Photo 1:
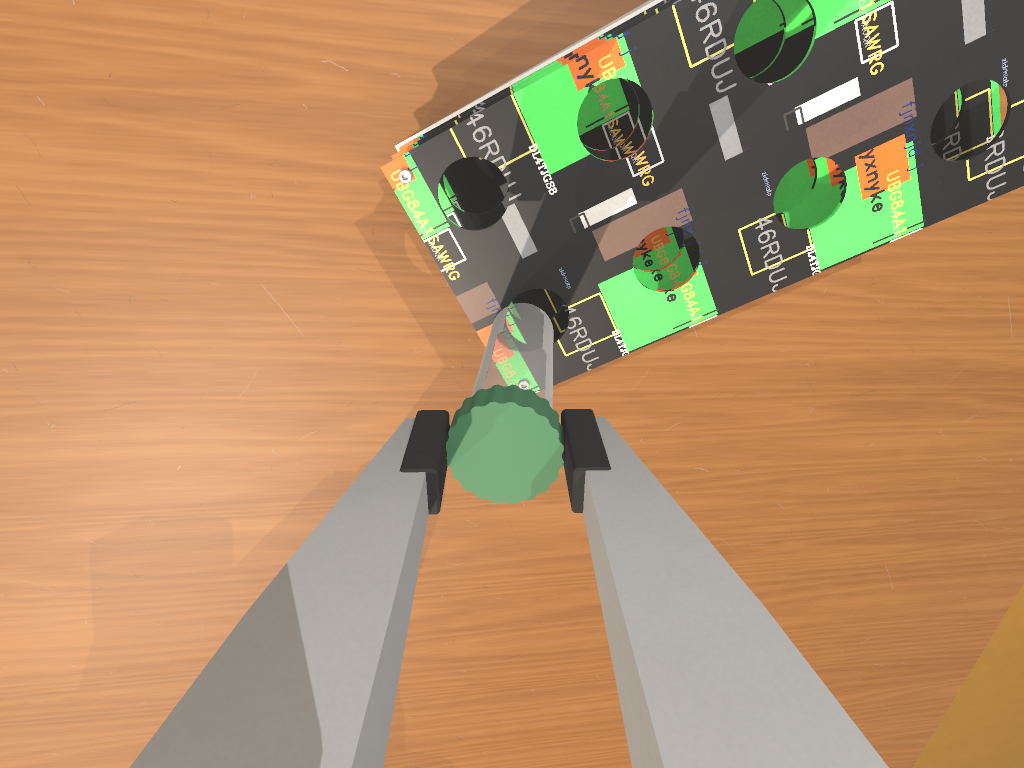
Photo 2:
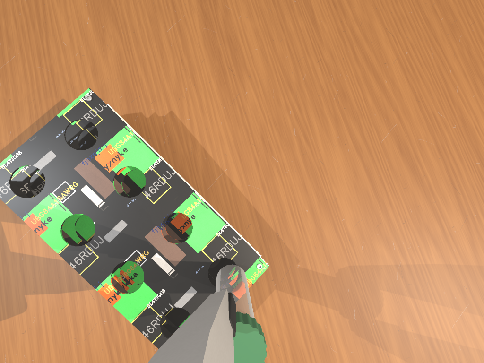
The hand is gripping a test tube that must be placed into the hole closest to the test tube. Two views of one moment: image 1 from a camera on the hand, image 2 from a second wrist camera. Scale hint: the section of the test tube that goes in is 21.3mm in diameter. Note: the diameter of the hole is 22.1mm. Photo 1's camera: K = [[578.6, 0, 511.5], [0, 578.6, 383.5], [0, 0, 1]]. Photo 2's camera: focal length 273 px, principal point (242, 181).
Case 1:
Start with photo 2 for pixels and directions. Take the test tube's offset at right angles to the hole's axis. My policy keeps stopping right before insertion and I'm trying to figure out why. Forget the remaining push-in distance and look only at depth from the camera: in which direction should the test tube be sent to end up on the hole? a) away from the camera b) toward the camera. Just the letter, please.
b
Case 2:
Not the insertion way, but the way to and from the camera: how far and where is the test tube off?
5.0 mm too far from the camera
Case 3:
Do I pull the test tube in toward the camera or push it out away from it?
Pull it in toward the camera, 5.0 mm.
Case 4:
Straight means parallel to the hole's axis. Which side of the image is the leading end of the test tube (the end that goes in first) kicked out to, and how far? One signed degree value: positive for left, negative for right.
-5°
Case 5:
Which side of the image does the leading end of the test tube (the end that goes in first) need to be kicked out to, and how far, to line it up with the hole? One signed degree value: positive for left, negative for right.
5°
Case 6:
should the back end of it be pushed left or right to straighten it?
right
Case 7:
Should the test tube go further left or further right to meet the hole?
left
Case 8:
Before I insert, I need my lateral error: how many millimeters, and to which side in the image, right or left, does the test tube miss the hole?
4.4 mm, right
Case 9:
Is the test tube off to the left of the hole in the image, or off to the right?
It's off to the right.
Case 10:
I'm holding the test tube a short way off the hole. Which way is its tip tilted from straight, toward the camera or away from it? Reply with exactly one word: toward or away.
toward
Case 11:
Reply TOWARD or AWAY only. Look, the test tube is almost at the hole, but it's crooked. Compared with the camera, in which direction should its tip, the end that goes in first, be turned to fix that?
AWAY
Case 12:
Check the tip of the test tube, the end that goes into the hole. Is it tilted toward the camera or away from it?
Toward the camera
